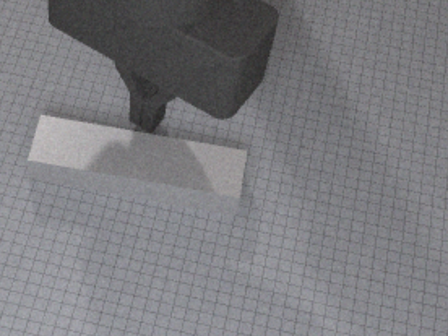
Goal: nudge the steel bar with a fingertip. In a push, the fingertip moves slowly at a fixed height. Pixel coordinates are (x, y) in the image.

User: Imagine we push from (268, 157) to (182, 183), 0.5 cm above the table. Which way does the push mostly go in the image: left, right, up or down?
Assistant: left

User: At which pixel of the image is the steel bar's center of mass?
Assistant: (137, 164)

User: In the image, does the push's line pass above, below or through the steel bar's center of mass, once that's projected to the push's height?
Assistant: Below it

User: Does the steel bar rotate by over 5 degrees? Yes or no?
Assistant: Yes
